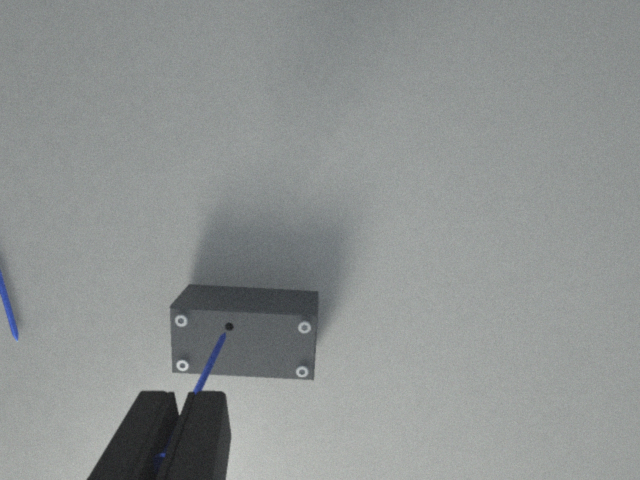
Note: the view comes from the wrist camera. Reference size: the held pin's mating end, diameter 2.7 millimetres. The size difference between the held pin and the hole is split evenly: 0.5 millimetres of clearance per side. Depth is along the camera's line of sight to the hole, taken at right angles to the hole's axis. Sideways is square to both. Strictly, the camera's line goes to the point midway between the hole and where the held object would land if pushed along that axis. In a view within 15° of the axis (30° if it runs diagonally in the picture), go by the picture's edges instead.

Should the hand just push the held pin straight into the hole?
No. Move the held pin 0.8 mm to the near side. Then guide it straight in.
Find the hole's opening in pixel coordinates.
[229, 326]
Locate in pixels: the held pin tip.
[225, 332]
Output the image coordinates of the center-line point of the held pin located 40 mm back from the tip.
[196, 393]
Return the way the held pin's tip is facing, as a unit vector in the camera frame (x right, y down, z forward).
[0.01, -0.26, 0.97]
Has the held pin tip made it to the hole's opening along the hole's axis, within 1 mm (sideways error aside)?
no
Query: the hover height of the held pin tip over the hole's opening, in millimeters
4.1 mm
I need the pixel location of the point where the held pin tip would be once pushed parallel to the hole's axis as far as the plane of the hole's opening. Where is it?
[227, 327]
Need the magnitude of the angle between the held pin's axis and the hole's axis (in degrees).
0°
